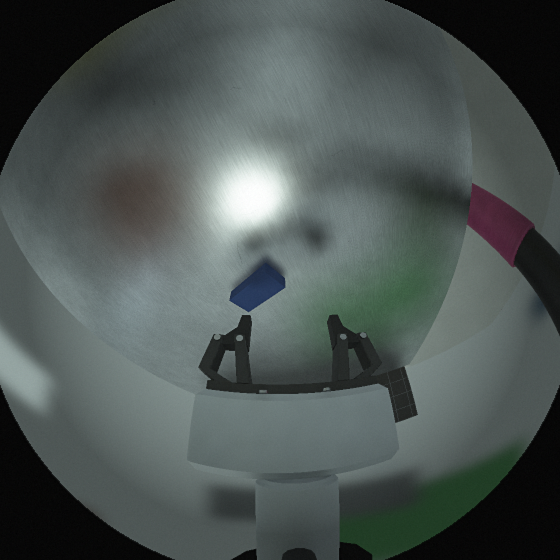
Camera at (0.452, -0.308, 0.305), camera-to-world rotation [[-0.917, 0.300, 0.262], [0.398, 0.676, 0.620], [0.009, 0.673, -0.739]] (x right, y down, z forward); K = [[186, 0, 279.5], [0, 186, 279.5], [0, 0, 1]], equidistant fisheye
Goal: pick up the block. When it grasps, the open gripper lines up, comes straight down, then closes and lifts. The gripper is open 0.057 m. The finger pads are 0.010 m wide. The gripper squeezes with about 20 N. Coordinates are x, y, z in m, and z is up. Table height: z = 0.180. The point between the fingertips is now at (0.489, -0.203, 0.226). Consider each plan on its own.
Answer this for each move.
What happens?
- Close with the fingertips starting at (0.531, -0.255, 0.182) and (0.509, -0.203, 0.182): A finger hits the block on the way in.
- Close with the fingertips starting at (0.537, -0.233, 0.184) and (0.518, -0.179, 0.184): It's held firmly, and lifts cleanly.
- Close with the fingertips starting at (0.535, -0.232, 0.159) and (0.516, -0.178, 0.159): A finger hits the table on the way in.
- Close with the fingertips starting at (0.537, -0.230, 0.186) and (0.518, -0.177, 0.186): It's held firmly, and lifts cleanly.
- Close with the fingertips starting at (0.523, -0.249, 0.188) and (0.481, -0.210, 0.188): It slips out as the fingers close.
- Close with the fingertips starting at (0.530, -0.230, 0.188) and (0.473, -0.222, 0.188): It slips out as the fingers close.
